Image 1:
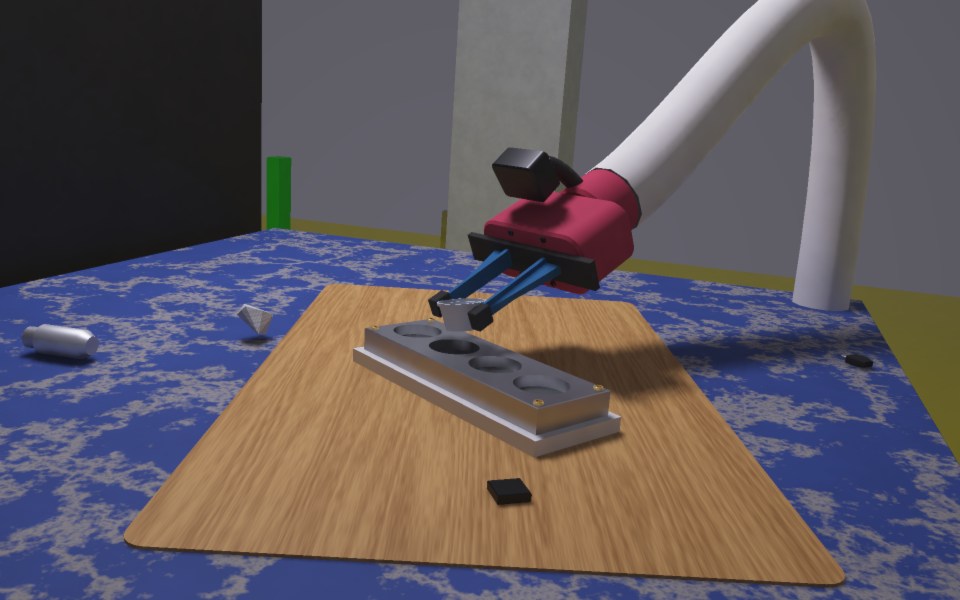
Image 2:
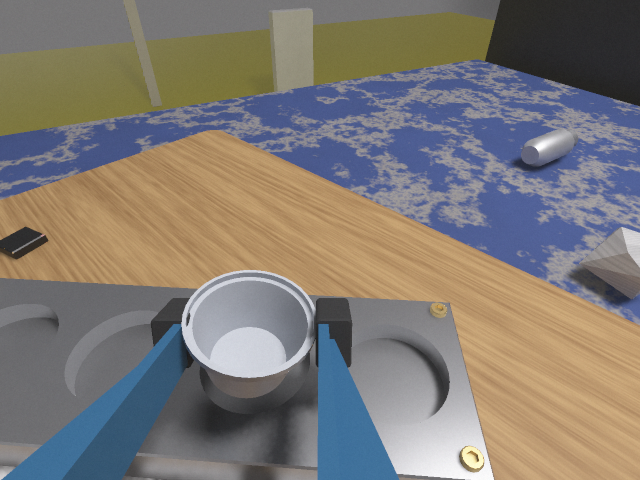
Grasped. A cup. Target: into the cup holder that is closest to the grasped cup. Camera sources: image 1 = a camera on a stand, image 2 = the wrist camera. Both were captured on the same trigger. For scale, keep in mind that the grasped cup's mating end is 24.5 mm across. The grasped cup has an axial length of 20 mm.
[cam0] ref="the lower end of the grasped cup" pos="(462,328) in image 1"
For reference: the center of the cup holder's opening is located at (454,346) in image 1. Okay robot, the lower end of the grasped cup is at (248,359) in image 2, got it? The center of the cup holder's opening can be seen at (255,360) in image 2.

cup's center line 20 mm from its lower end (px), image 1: (461,301)
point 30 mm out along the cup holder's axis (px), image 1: (456,306)
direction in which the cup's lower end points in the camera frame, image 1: [0.05, 0.99, 0.11]
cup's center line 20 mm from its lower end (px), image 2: (252,317)
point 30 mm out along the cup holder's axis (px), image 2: (244,300)
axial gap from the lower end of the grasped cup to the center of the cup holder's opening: 12.1 mm
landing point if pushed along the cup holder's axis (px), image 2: (253,381)
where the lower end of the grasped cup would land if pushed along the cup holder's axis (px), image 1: (461,344)

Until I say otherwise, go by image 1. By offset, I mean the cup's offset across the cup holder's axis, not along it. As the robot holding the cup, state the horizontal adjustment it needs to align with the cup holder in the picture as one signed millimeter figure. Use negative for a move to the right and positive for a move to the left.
+5.5 mm

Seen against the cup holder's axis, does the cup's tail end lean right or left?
left

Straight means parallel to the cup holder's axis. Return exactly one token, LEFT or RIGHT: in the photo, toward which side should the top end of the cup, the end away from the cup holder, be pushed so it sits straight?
RIGHT

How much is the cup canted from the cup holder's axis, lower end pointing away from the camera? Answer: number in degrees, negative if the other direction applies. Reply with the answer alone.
-7

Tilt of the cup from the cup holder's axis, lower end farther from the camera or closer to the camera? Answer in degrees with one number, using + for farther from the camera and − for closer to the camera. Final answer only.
-7

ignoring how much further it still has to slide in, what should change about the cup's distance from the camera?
make it closer

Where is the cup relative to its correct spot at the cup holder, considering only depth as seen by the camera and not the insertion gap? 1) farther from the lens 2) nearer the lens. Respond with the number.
1
